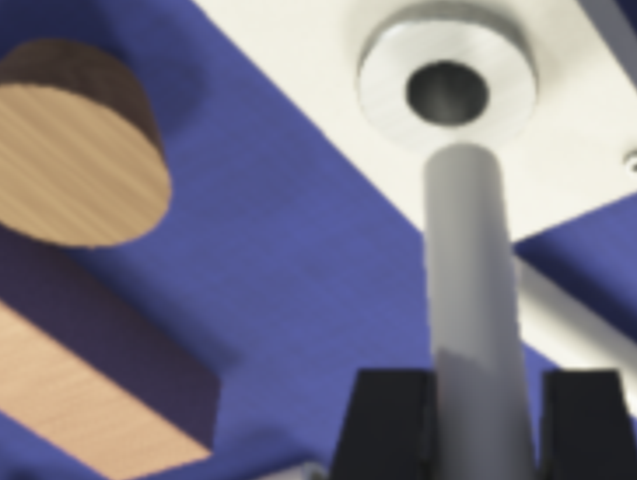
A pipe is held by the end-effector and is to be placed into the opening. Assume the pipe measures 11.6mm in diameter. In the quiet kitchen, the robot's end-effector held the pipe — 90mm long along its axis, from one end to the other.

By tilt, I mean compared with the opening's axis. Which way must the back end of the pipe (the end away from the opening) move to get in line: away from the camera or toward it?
Away from the camera
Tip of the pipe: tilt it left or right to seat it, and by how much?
Right by 5°
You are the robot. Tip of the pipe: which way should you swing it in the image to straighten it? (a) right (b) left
a
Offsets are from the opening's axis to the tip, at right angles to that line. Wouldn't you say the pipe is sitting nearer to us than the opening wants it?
No
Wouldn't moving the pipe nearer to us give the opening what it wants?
Yes
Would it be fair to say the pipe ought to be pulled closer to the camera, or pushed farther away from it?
pulled
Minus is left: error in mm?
2.4 mm
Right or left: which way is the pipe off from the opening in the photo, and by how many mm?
Right, 2.4 mm
